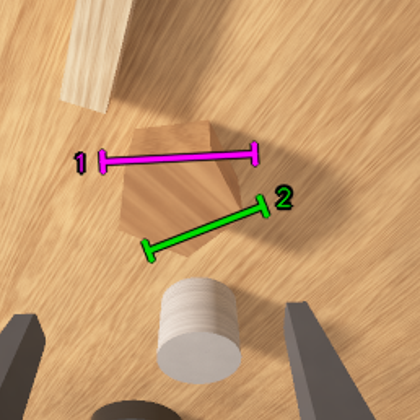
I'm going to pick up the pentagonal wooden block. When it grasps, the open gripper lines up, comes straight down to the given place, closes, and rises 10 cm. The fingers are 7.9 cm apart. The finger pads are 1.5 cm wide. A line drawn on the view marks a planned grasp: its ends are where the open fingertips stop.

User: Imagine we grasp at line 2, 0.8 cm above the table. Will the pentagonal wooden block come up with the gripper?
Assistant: No.
